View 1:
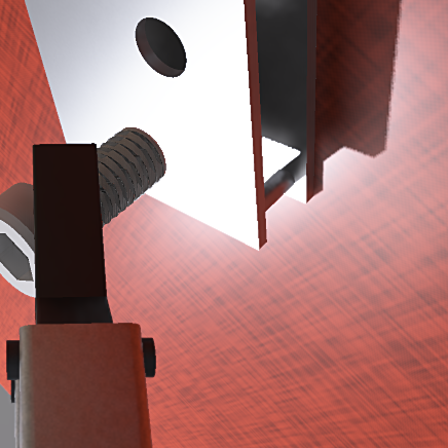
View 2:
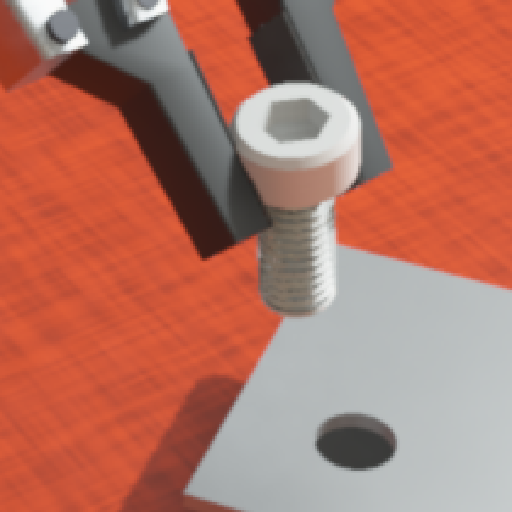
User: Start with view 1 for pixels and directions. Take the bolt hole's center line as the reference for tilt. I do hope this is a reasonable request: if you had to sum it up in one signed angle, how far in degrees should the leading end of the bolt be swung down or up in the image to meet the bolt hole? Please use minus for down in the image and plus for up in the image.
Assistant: +2°
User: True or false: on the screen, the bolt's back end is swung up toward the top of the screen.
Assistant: True
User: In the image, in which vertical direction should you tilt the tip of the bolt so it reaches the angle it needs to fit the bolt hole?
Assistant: Up
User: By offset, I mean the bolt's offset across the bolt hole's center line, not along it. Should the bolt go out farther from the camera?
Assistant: Yes
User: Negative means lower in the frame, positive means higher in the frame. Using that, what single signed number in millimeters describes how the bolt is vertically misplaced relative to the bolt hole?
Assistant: -13.4 mm
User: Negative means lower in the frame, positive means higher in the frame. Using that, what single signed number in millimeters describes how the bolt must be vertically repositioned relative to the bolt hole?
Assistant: +13.4 mm
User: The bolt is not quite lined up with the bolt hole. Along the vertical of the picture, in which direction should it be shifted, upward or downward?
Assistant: Upward
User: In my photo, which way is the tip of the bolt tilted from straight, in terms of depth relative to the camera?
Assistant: Away from the camera
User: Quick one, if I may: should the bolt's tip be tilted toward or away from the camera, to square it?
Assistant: Toward
